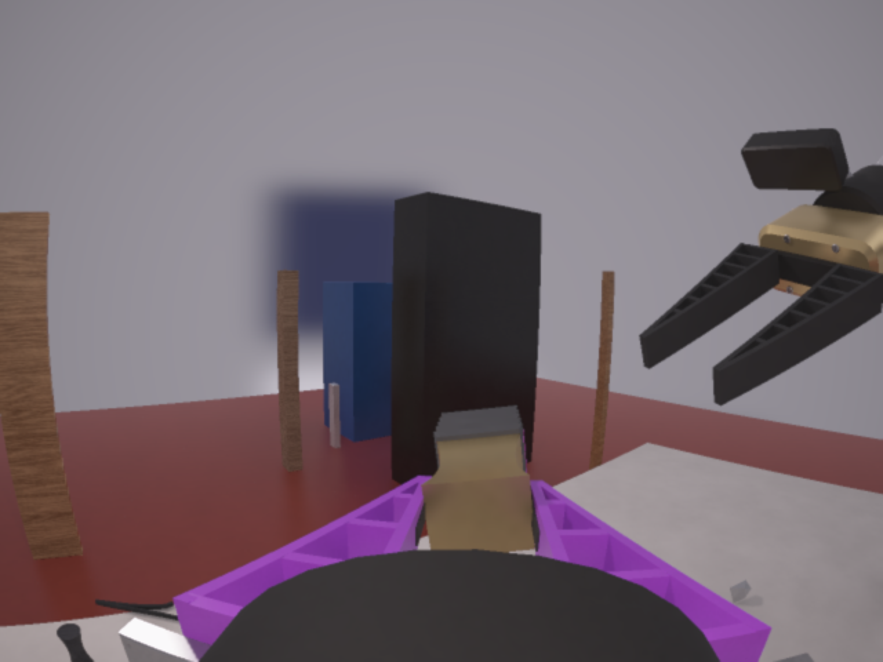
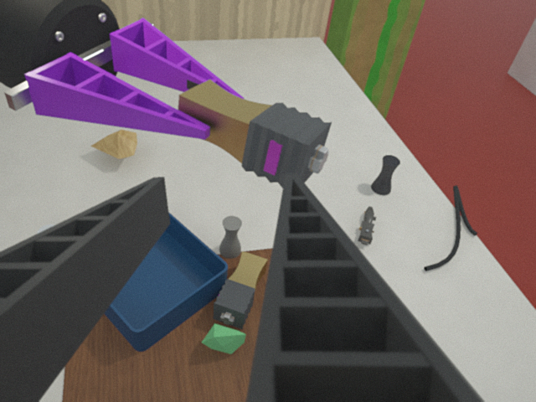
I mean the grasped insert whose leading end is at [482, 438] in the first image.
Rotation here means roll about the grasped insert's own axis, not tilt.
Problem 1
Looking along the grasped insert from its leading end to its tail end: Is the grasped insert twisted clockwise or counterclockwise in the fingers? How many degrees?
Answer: Clockwise, 8 degrees
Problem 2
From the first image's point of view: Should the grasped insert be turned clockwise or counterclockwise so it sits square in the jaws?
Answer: Clockwise
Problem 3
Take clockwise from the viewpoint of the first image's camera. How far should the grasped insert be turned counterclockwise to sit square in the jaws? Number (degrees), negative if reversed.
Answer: -8
